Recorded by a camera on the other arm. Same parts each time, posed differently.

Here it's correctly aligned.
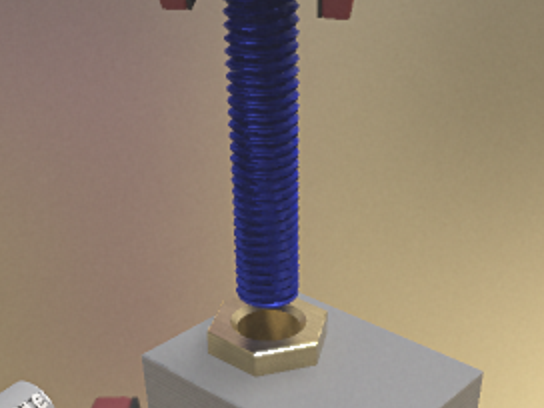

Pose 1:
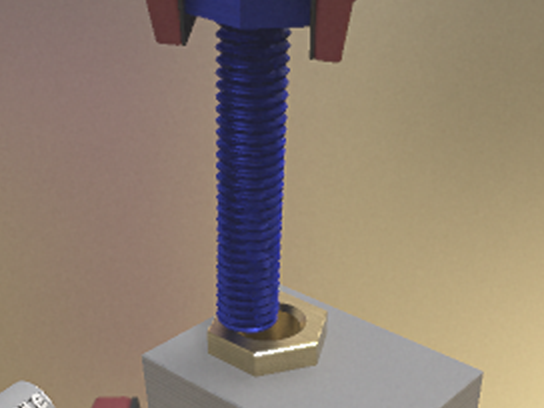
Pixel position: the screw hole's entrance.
(268, 320)
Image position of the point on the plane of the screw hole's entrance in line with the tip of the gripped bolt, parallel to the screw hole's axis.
(247, 320)
